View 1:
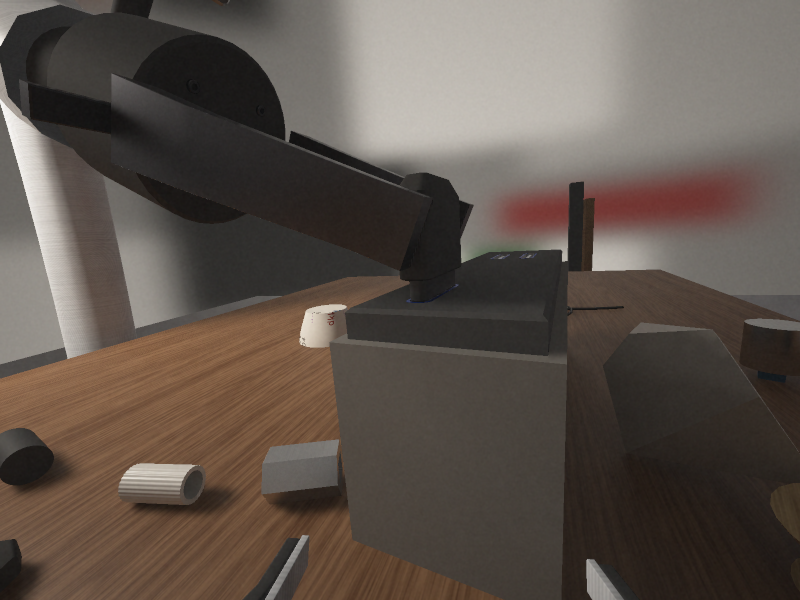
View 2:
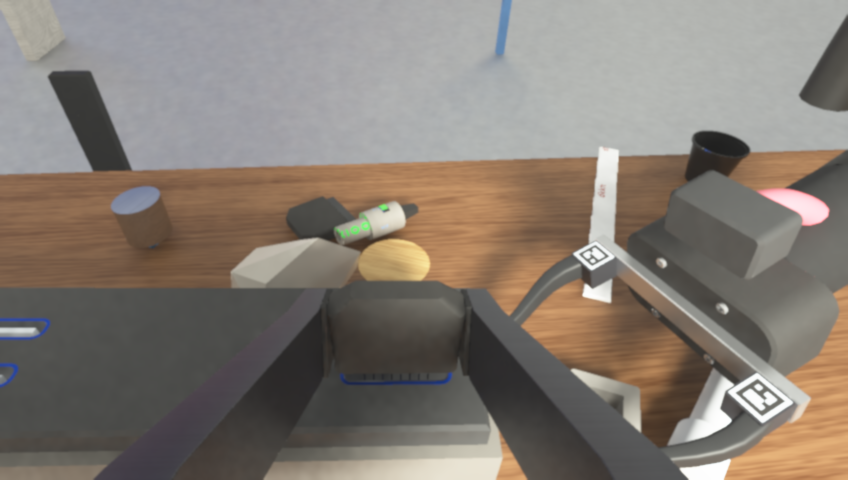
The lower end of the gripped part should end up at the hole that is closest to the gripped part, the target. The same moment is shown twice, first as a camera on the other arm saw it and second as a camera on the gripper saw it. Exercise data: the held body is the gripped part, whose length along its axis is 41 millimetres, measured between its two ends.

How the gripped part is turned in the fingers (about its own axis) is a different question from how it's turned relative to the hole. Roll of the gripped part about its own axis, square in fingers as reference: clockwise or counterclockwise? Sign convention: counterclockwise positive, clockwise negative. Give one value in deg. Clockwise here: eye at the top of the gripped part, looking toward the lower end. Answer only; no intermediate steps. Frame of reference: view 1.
0

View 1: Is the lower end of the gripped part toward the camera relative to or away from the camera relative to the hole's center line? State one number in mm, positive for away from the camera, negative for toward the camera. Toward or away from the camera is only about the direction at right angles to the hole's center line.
0.0
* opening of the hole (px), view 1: (435, 292)
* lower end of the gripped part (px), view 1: (435, 291)
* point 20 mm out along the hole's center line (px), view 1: (432, 237)
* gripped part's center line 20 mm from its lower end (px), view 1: (432, 237)
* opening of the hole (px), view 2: (396, 372)
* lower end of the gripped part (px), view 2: (396, 372)
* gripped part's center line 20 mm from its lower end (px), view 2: (396, 335)
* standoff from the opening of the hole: 0.2 mm
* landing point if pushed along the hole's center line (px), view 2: (396, 372)
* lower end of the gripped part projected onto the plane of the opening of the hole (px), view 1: (435, 292)
